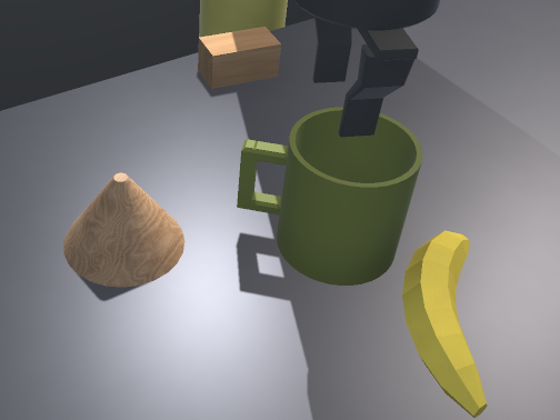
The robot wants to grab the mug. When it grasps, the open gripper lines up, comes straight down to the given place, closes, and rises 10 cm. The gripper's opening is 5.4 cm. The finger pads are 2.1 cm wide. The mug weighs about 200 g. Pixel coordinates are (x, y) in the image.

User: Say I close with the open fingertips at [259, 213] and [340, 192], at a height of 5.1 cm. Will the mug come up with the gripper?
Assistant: Yes.
